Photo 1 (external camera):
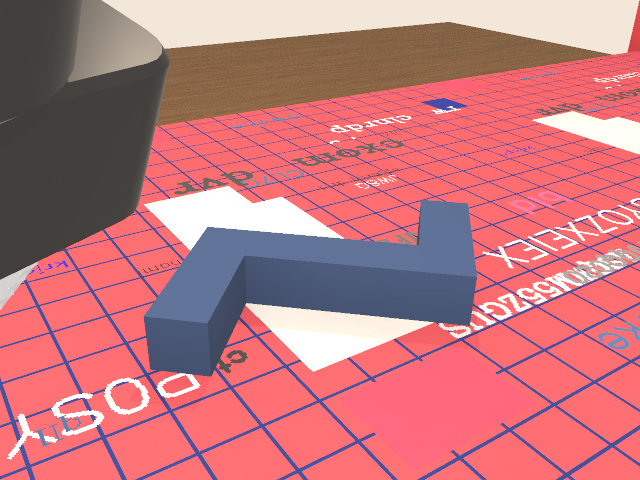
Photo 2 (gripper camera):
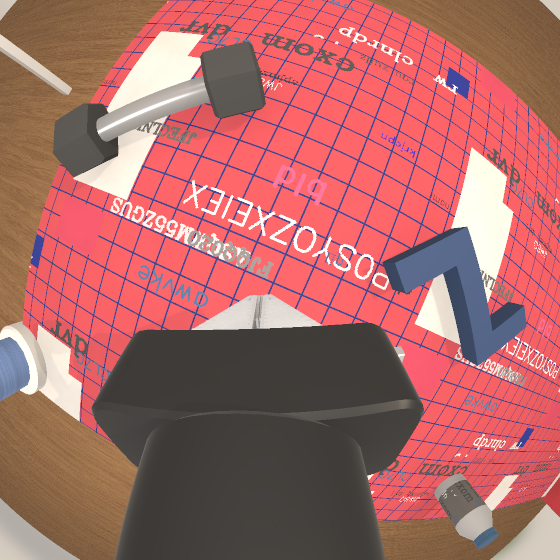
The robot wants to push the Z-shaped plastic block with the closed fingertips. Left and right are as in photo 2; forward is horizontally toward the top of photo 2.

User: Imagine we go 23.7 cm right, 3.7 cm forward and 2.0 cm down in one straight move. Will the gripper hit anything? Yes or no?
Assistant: No
